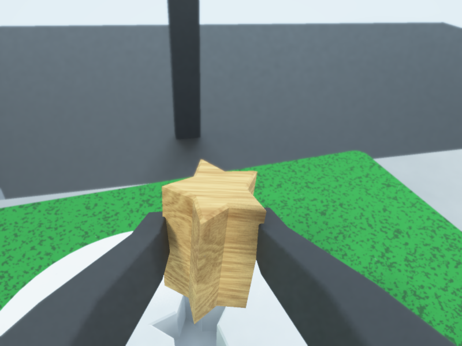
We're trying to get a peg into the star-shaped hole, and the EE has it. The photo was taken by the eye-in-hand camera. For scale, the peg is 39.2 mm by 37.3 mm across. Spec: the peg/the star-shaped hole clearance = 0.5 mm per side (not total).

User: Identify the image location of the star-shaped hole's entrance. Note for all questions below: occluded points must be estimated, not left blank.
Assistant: (193,324)
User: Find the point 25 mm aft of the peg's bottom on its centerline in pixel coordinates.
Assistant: (211,251)
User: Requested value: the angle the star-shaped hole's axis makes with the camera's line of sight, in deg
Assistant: 30.9
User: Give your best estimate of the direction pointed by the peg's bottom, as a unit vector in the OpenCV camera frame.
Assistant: [-0.10, 0.81, 0.58]
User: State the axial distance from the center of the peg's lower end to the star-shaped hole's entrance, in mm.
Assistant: 28
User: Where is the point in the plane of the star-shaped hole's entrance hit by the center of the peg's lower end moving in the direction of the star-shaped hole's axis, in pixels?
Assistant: (207,320)
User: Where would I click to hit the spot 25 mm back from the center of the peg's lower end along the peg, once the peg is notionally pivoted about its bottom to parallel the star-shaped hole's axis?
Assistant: (208,251)
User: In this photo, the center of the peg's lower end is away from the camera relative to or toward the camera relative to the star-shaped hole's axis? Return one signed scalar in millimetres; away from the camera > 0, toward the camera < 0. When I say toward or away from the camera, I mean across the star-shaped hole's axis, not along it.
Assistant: 2
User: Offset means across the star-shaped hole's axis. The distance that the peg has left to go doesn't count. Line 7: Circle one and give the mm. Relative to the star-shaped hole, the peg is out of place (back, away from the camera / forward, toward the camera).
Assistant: Back, away from the camera, 2 mm
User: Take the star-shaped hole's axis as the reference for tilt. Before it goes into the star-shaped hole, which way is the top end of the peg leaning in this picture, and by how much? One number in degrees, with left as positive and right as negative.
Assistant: -3.1°
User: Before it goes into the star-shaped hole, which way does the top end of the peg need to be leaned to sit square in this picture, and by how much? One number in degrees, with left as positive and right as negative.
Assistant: 3.1°
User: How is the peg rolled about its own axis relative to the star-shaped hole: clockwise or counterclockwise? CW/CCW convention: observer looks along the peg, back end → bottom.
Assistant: counterclockwise
